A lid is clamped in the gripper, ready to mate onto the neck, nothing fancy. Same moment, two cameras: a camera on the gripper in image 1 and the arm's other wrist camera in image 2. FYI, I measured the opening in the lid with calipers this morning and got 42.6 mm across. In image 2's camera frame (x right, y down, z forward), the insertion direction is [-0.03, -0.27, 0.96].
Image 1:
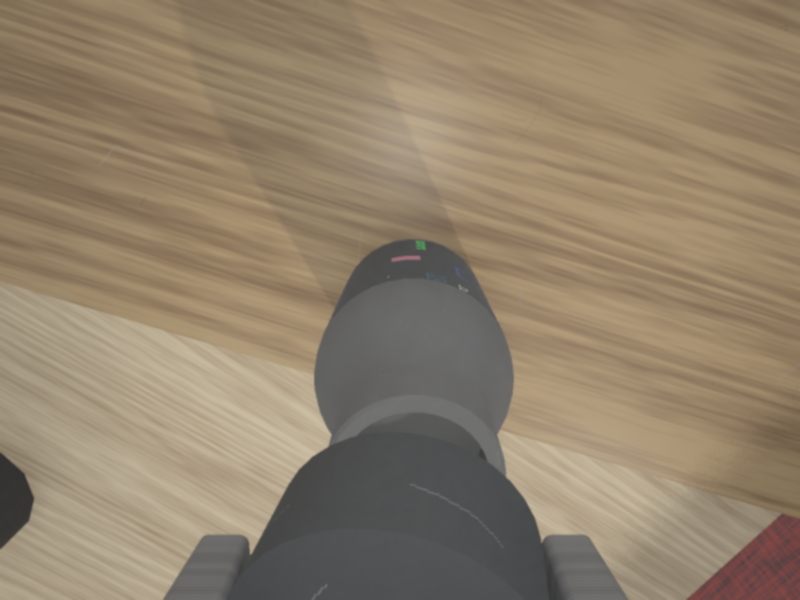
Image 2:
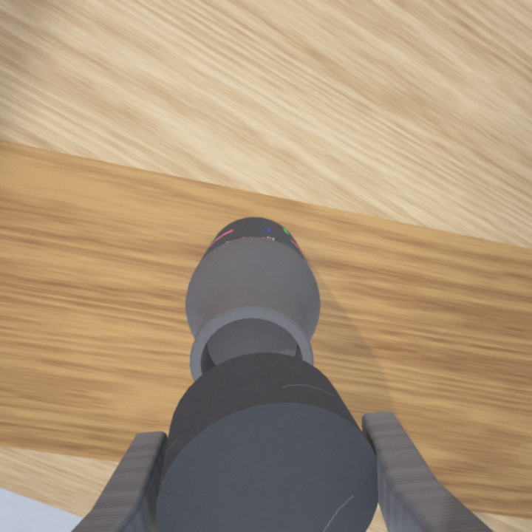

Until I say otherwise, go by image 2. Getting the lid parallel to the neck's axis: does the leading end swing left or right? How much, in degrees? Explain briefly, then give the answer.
Leading end at (259, 433)
20 mm back along its center line: (271, 496)
If it were straight, that would be at (260, 501)
The difference has a component of 11.6 px right
At about 4.68 px/mm, that's 11.6 / 4.68 = 2.5 mm
Its tail end leans asin(2.5 / 20) = 7° that way, so its leading end points left
Final answer: 7 deg right
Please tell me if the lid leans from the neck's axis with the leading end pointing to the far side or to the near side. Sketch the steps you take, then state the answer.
Leading end at (259, 433)
20 mm back along its center line: (271, 496)
If it were straight, that would be at (260, 501)
The difference has a component of 4.2 px to the near side
At about 3.67 px/mm, that's 4.2 / 3.67 = 1.1 mm
Its tail end leans asin(1.1 / 20) = 3° that way, so its leading end points to the far side
Final answer: far side
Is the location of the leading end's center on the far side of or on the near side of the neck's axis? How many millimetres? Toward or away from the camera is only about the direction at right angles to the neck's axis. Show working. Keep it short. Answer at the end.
Image 2: leading end at (259, 433), neck at (251, 365)
Image 1: leading end at (405, 545), neck at (414, 479)
Let g be the gap along the axis, d the offset away from image 2's camera, and s the offset to the right in image 2
s ≈ 2.4 mm
In image 2 it looks 17.5 mm out along the axis: 0.52 g + 0.85 d - 0.02 s = 17.5
In image 1 it looks 11.1 mm out along the axis: 0.58 g - 0.8 d - 0.11 s = 11.1
Solving: g = 26.1 mm, d = 4.7 mm
Final answer: 4.7 mm to the far side
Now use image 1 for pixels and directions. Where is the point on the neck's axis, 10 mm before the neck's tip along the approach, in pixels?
(414, 508)
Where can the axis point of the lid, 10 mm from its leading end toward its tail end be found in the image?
(397, 592)
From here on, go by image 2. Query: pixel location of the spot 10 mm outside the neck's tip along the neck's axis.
(251, 382)
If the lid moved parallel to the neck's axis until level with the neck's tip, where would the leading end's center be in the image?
(258, 377)
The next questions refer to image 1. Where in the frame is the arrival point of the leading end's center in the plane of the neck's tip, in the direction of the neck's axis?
(406, 460)
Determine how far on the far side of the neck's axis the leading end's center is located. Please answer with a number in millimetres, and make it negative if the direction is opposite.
-5.0
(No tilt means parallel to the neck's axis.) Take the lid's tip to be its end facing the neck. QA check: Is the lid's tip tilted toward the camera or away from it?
The tip is tilted 2° toward the camera.
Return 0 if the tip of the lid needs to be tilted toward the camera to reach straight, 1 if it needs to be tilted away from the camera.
1
